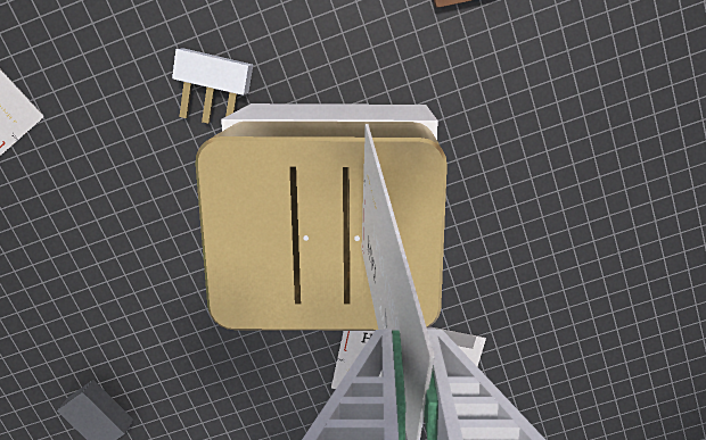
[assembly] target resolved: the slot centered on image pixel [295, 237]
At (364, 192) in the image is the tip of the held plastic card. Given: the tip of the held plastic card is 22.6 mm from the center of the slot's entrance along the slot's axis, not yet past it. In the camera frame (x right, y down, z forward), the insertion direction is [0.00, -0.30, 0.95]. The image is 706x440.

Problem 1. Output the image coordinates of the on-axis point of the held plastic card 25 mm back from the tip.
(376, 243)
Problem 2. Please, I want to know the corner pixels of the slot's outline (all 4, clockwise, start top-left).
(289, 166), (296, 166), (301, 304), (294, 304)
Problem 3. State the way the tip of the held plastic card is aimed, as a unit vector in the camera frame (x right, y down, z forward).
[-0.17, -0.67, 0.73]
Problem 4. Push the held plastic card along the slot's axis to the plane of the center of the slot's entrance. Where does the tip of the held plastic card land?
(365, 177)
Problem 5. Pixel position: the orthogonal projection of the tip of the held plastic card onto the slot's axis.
(287, 258)
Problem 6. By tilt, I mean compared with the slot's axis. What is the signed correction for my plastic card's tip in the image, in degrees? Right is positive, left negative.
16°
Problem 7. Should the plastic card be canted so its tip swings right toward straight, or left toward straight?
Right
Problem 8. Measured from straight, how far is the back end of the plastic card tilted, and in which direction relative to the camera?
22°, away from the camera
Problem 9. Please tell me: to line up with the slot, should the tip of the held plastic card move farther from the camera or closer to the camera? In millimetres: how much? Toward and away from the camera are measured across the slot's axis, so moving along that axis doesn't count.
30.3 mm farther
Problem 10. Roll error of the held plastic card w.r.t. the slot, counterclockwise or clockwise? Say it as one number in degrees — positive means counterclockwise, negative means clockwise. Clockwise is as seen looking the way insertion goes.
0
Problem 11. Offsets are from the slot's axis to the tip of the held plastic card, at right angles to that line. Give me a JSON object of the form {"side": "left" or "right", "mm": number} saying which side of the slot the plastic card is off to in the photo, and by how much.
{"side": "right", "mm": 19.5}
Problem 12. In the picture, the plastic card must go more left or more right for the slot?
More left
